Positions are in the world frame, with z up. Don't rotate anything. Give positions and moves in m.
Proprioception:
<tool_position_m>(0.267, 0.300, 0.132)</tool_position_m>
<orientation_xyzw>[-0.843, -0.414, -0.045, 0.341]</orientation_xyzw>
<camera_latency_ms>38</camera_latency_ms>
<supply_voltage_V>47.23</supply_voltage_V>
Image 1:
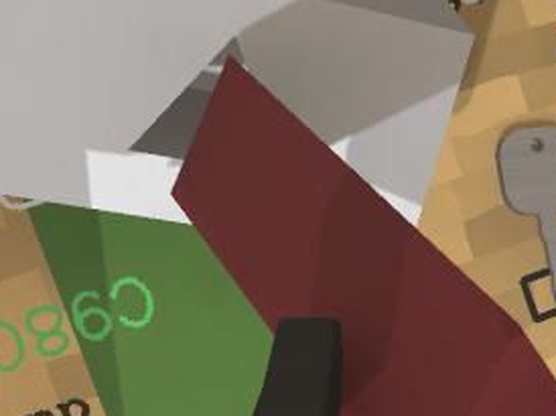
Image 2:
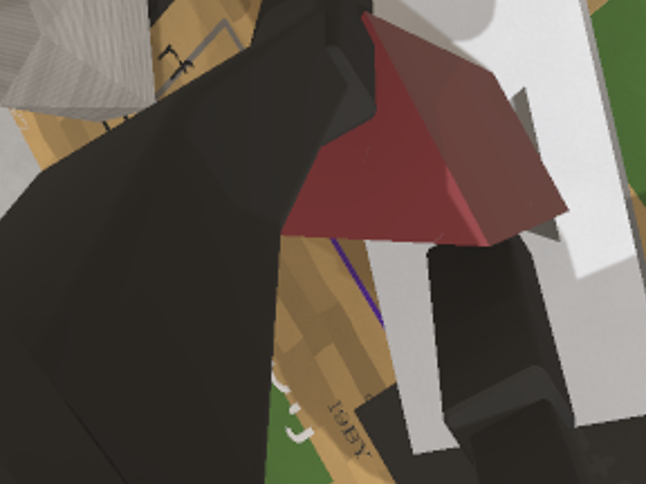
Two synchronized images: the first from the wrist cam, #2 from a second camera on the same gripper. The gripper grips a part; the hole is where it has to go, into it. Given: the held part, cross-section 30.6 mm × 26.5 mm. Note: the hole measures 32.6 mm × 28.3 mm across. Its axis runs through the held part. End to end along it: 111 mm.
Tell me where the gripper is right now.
(0.267, 0.300, 0.132)

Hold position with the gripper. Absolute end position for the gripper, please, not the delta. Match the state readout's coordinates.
(0.267, 0.300, 0.132)
